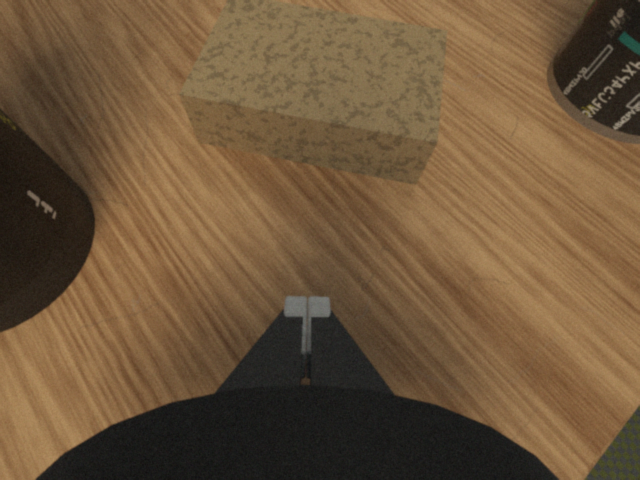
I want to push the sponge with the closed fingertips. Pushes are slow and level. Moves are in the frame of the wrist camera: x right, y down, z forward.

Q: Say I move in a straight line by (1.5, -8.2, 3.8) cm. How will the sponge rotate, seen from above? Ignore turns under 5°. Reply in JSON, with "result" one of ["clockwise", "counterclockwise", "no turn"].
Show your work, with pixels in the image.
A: The push goes from (307, 307) to (345, 94).
In the image, it goes mostly up.
The center of mass is at (321, 87).
The push's line passes right of the center of mass.
Pushing up, right of the center of mass, turns it counterclockwise.
Answer: {"result": "counterclockwise"}

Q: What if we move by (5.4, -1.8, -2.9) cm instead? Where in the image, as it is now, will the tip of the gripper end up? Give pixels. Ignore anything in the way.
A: (540, 254)

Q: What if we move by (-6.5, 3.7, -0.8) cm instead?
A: (82, 440)
